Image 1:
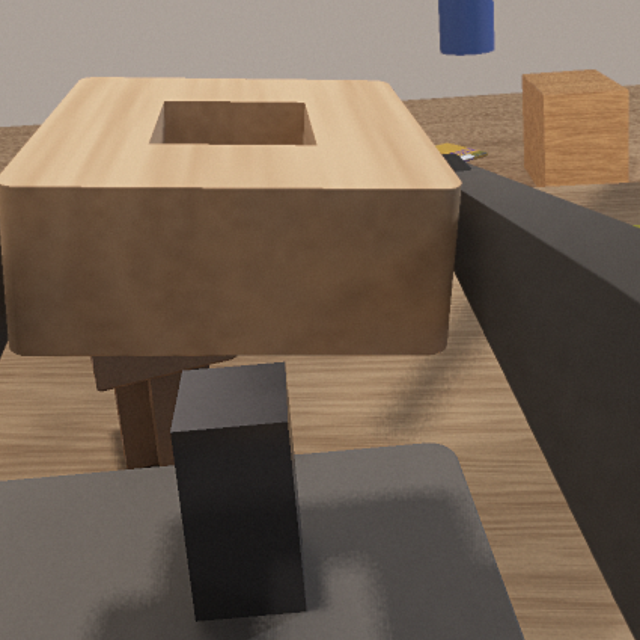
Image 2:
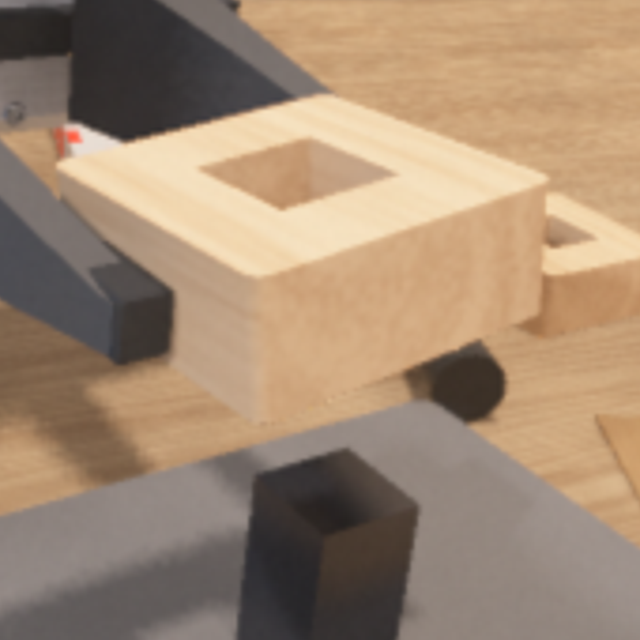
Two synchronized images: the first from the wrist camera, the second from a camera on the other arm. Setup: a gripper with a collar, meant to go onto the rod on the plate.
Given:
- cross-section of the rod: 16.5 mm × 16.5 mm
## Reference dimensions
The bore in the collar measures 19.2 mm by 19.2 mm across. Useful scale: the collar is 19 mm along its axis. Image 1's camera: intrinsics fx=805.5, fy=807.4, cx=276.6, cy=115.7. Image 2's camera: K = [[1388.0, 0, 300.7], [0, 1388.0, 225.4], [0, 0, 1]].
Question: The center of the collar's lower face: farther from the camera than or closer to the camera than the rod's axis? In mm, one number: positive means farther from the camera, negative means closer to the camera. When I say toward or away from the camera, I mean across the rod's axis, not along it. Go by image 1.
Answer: -9.5
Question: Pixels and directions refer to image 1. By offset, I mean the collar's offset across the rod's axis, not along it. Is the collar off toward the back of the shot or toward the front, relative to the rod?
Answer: Toward the front
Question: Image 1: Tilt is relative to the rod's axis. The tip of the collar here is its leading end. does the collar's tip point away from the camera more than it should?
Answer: yes
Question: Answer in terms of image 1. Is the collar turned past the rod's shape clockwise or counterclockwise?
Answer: counterclockwise
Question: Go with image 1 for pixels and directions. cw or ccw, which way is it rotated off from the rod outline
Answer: ccw
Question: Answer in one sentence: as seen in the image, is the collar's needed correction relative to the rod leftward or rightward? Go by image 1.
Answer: Its needed correction is leftward.
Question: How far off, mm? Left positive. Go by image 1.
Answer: -2.3 mm
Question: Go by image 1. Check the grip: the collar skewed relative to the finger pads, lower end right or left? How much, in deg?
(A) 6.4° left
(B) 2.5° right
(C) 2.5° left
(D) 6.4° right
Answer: A
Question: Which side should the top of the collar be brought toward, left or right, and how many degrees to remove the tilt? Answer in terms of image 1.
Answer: Left, 6.1°
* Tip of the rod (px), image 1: [231, 394]
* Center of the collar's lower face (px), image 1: [232, 258]
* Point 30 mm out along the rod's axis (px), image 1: [209, 203]
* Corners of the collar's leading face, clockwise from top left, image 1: [87, 192], [379, 194], [451, 356], [3, 358]
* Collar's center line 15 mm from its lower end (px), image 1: [233, 149]
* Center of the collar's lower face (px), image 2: [299, 302]
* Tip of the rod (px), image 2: [336, 489]
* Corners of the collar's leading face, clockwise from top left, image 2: [62, 291], [328, 209], [547, 312], [259, 430]
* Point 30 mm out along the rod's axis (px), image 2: [364, 293]
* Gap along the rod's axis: 25.1 mm
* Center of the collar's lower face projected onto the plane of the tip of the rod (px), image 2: [279, 462]
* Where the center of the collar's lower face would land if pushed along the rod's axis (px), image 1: [251, 429]
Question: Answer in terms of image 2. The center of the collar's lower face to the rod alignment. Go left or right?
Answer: Right
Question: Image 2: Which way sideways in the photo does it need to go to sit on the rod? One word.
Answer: right
